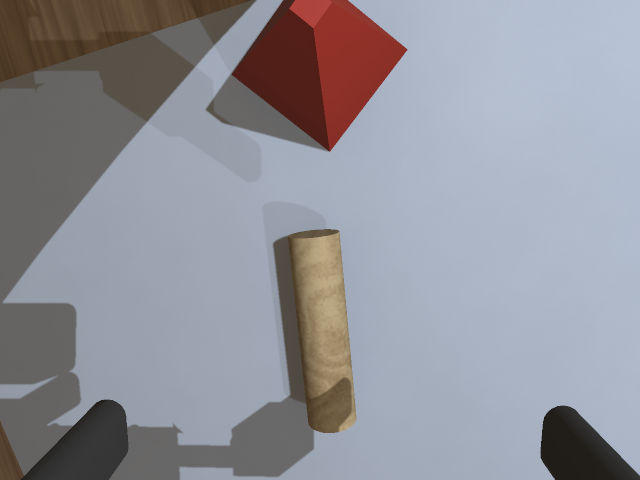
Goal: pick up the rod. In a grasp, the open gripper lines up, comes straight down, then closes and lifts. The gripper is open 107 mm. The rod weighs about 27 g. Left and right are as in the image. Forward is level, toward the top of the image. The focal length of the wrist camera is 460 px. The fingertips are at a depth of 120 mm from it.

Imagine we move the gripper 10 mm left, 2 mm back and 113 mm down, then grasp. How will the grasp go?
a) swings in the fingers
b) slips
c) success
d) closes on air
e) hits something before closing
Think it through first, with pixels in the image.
Open fingertips: [206, 305] and [419, 307]
Their height above the table: 4 mm
Way in: clear.
The fingers overlap it by 20 mm from their tips.
Width at the pads: 25 mm
Once gripped, the pads press on it about 5° from head-on.
Weight: about 27 g
Center of mass: [323, 329], 9 mm horizontally from the middle of where it's gripped
The pads can hold that.
Answer: c

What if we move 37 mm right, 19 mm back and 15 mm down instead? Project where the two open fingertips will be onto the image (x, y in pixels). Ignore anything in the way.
[275, 459] and [638, 465]

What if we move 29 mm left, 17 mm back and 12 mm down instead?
[52, 458] and [414, 464]

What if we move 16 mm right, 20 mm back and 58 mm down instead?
[237, 392] and [511, 395]

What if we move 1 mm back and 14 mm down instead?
[150, 406] and [517, 411]

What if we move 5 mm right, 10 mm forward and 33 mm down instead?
[184, 343] and [511, 347]
